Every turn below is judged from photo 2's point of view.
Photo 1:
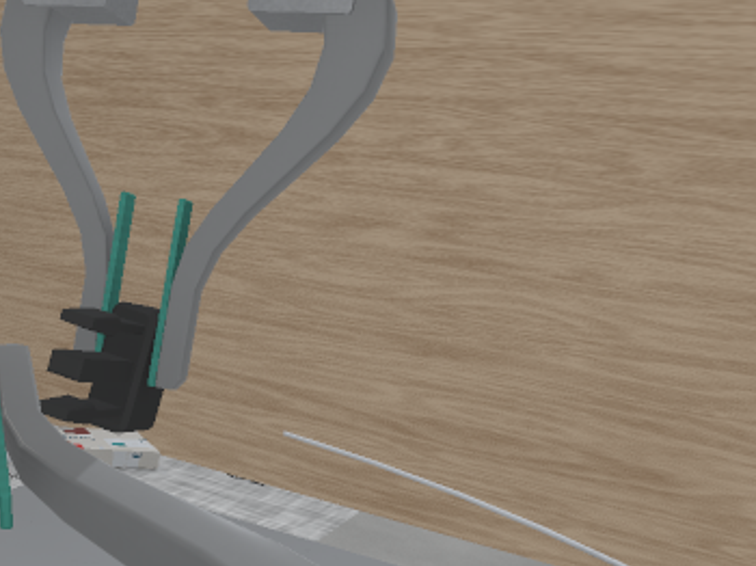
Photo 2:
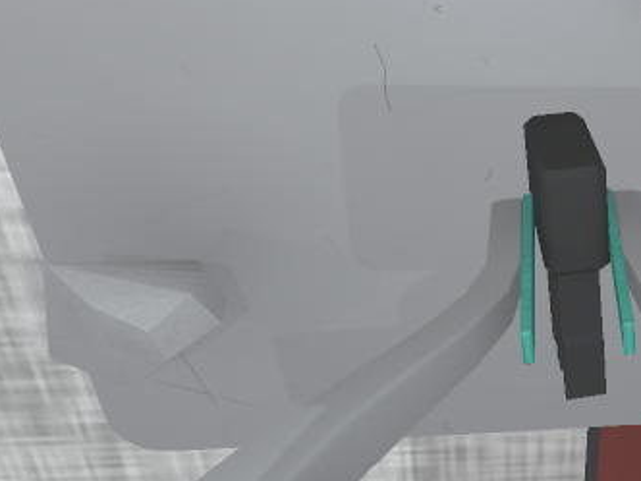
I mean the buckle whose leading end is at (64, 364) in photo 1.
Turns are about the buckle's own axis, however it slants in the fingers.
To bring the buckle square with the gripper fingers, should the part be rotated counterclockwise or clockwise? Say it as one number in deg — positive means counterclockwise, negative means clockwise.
-5.8
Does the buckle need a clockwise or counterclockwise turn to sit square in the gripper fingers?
Clockwise
